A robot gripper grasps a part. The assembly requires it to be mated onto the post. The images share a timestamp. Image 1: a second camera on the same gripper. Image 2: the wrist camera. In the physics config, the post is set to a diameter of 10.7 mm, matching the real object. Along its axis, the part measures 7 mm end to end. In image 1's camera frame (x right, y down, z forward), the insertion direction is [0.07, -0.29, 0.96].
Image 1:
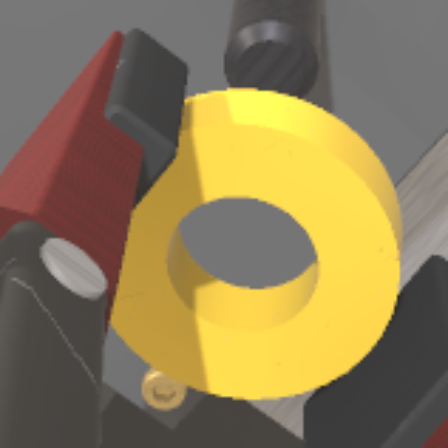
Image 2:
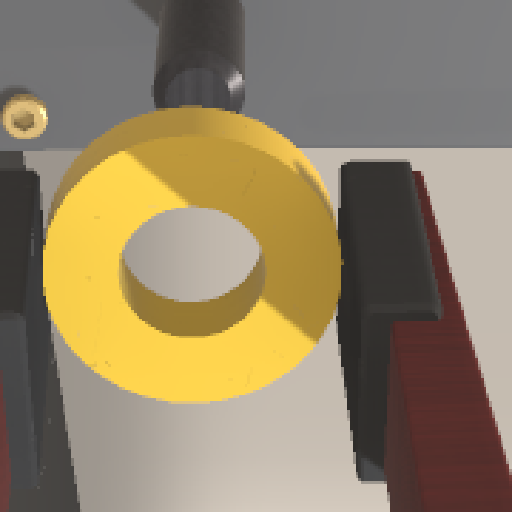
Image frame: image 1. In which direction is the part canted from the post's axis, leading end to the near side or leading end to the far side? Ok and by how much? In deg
1° to the near side
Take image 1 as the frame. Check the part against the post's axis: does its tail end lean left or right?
Left
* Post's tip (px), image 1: (270, 71)
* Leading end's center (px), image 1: (251, 224)
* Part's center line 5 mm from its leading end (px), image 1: (244, 253)
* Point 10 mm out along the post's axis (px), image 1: (266, 112)
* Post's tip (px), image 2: (198, 98)
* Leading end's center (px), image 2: (191, 238)
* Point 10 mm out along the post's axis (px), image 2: (196, 137)
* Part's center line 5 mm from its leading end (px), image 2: (191, 263)
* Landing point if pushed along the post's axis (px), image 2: (199, 95)
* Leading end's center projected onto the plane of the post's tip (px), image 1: (267, 73)
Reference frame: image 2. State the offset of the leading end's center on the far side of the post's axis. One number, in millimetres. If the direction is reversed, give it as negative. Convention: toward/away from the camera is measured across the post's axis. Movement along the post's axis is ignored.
-0.3
